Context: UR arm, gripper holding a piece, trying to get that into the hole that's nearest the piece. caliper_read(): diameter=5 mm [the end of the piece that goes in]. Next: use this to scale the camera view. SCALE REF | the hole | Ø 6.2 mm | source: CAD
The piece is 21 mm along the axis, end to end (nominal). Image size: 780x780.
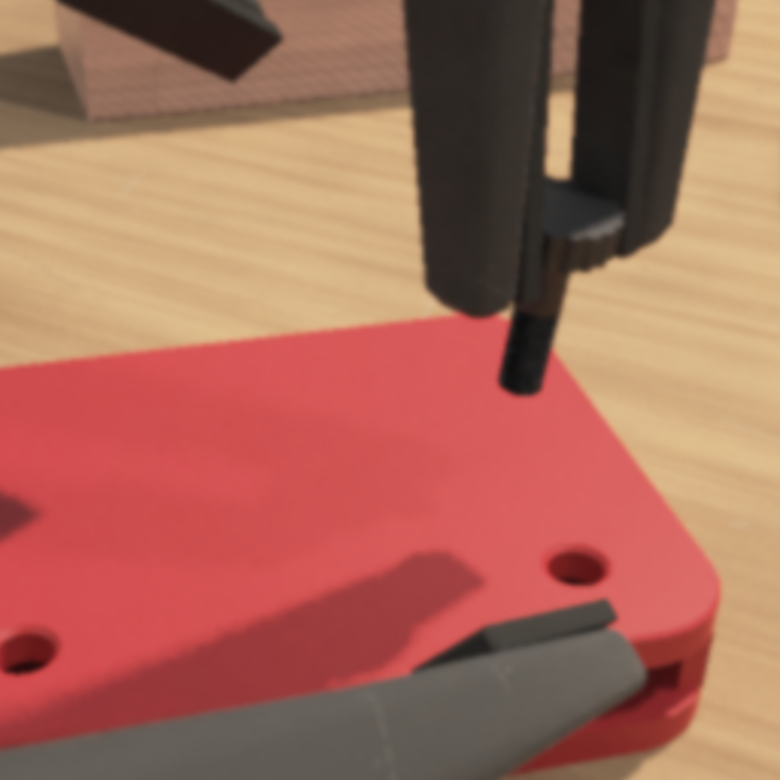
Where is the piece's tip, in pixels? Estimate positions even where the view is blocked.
(519, 384)
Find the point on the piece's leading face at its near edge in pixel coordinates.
(517, 398)
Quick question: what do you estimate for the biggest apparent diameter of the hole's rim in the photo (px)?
60 px
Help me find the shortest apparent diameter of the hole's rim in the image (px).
36 px
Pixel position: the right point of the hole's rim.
(605, 568)
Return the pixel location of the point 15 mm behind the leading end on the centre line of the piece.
(548, 260)
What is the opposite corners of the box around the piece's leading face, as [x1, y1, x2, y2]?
[496, 370, 542, 399]
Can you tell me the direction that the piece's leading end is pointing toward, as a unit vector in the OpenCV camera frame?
[-0.10, 0.78, 0.61]
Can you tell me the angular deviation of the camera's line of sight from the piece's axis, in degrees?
55°
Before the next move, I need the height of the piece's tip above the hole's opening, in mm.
17 mm
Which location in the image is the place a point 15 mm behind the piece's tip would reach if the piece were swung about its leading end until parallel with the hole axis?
(532, 253)
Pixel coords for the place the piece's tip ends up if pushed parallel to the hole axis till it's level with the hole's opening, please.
(506, 517)
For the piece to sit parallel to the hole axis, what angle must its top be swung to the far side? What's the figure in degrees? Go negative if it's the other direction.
4
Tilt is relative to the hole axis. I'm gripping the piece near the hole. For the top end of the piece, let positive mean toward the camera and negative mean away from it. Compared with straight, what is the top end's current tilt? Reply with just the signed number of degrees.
4
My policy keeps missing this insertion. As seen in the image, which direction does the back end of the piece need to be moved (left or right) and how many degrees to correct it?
Left, 6 degrees
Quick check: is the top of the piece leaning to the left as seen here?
No.
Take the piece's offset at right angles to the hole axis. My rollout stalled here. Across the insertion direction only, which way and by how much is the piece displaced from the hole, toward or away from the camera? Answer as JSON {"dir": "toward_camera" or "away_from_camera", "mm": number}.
{"dir": "away_from_camera", "mm": 7}
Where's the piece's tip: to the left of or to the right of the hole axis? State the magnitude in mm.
Left, 8 mm
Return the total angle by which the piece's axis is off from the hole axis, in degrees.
7°
